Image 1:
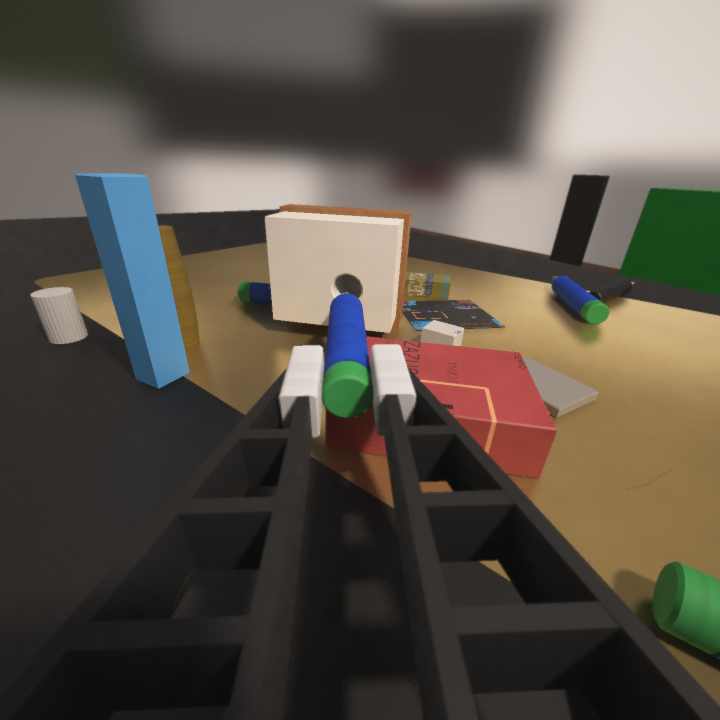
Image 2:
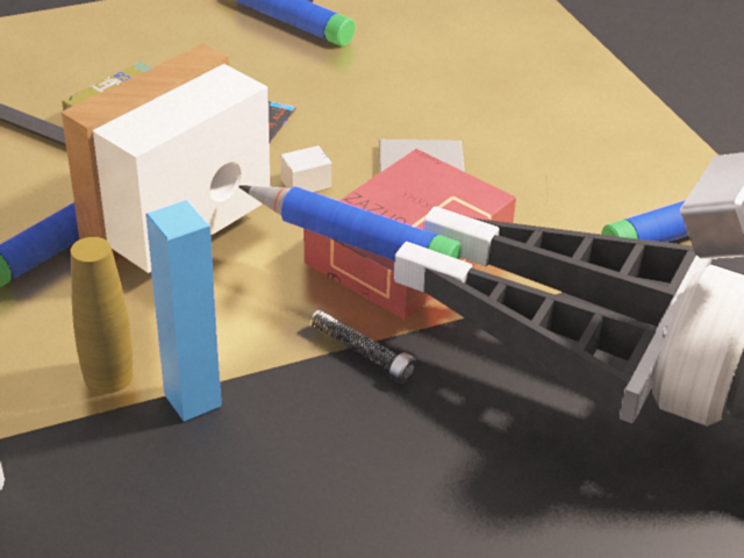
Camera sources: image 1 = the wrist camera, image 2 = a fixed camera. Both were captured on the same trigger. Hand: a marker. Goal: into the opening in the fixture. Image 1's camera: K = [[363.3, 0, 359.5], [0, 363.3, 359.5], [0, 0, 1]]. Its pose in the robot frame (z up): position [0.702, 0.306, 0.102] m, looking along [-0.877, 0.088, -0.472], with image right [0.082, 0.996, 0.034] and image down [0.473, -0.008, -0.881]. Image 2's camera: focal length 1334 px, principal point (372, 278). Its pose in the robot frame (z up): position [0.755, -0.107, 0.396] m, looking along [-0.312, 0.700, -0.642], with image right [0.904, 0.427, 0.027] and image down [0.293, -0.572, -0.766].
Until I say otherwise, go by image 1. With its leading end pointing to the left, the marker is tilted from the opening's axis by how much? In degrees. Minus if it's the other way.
14.2
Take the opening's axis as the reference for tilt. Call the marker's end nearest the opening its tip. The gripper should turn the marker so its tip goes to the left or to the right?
So the tip goes to the right.
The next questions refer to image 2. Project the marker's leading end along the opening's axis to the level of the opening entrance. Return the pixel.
(227, 179)
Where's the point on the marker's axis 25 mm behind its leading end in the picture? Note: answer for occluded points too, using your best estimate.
(286, 202)
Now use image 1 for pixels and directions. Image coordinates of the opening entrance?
(346, 289)
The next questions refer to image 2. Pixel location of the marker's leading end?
(239, 186)
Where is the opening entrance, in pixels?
(225, 181)
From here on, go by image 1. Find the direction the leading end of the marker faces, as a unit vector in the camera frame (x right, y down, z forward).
[-0.04, -0.48, 0.88]
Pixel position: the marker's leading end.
(346, 292)
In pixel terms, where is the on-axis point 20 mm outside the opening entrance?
(338, 300)
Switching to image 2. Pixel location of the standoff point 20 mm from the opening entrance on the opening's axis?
(256, 199)
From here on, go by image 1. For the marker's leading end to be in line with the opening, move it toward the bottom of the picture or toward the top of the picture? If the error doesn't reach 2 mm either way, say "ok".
ok
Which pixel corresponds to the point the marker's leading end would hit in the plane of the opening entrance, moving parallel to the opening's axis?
(349, 289)
